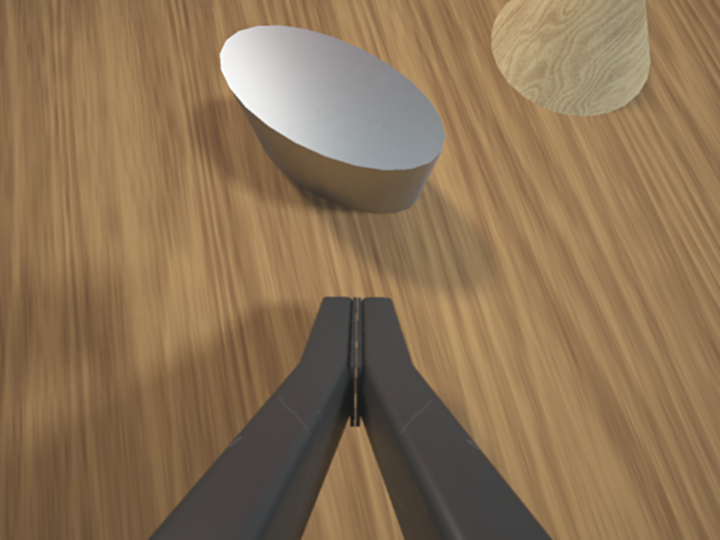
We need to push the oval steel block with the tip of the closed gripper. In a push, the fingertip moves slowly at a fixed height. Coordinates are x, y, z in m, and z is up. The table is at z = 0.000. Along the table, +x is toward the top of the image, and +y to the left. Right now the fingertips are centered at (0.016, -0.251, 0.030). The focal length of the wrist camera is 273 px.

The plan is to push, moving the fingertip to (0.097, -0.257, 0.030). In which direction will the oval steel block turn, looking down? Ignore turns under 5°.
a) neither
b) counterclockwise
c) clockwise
b
